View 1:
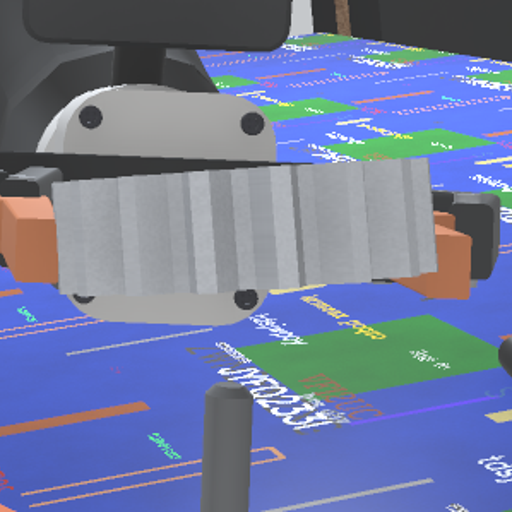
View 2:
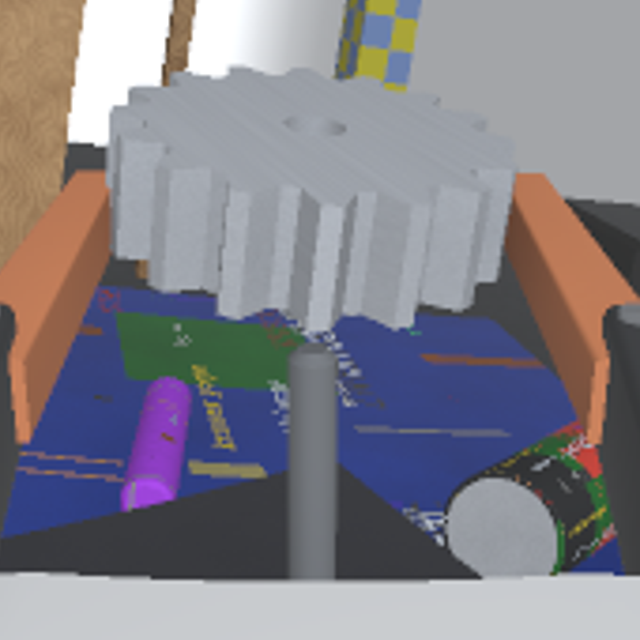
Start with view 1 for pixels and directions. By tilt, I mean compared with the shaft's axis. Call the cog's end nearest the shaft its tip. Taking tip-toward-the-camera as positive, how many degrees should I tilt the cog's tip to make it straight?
-5 degrees

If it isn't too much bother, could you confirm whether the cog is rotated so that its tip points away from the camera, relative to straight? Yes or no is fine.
No

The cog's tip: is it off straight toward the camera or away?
Toward, by 5°.

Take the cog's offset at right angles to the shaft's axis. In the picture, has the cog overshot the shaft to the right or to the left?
It has overshot to the right.

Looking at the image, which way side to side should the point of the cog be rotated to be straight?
Left

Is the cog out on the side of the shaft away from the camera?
No

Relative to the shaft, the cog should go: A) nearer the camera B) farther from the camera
B

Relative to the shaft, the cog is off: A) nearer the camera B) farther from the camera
A
